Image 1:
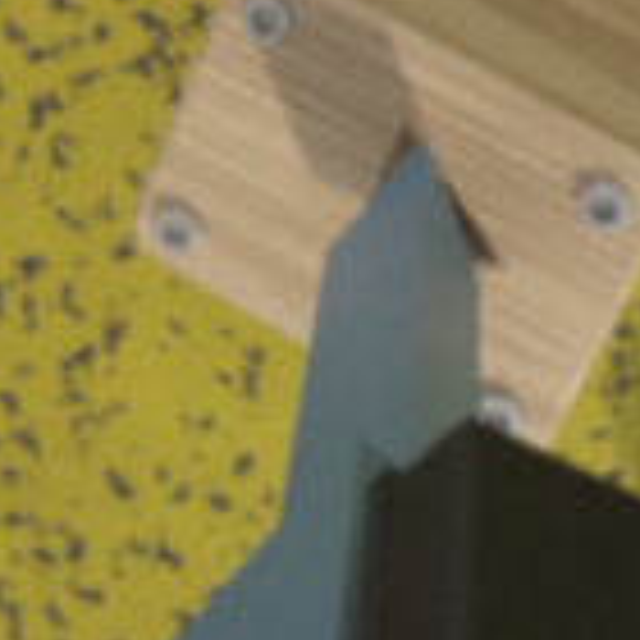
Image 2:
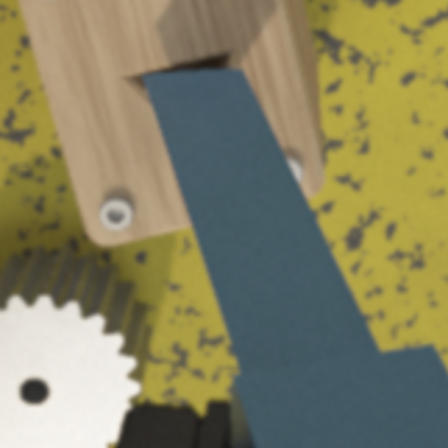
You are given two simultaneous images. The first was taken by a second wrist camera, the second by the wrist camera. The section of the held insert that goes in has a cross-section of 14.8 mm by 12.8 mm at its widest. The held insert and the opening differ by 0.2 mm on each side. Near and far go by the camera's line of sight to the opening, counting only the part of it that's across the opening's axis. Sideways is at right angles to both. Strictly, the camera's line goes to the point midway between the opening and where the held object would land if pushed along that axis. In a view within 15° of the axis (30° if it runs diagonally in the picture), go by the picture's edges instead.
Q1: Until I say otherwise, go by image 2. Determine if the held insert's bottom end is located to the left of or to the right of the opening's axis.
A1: right

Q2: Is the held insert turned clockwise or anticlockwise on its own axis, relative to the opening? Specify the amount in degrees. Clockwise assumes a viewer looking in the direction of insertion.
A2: 17 degrees clockwise

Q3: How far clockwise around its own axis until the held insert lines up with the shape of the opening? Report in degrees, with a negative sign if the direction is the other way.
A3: -17

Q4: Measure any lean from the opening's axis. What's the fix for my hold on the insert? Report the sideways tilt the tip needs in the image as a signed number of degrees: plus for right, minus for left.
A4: 18°

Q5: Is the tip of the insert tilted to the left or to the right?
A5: The tip is tilted to the left.

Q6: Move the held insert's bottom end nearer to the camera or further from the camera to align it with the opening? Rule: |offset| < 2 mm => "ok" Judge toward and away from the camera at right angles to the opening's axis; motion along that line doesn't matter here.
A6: ok

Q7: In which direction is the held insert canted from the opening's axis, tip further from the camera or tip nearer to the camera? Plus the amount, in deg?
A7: 7 degrees nearer

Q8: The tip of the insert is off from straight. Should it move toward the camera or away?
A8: away
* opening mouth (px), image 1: x=417, y=217
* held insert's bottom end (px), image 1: x=410, y=222
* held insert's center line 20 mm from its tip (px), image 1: x=404, y=309
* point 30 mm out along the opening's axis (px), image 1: x=298, y=377
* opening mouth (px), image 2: x=186, y=93
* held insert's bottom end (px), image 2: x=191, y=97
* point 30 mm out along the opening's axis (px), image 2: x=165, y=170
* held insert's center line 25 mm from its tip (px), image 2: x=227, y=190
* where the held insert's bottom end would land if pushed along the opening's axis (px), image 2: x=192, y=91
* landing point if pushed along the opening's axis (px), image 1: x=420, y=209

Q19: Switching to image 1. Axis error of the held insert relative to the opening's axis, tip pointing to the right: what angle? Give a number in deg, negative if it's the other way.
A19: -12

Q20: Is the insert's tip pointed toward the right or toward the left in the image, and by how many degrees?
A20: Toward the left, 12°

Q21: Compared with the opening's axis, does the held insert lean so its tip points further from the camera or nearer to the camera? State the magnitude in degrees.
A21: 15 degrees further
